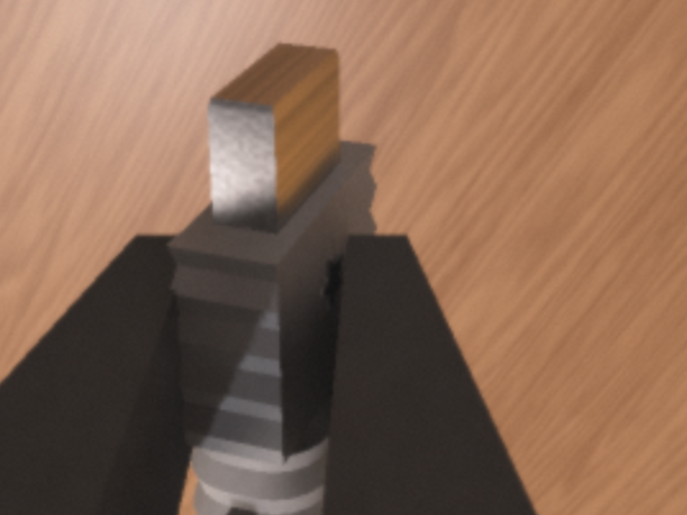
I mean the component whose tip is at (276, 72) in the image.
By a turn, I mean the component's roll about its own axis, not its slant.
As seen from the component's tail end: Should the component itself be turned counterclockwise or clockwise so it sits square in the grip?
clockwise

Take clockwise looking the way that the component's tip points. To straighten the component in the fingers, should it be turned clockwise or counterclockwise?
clockwise
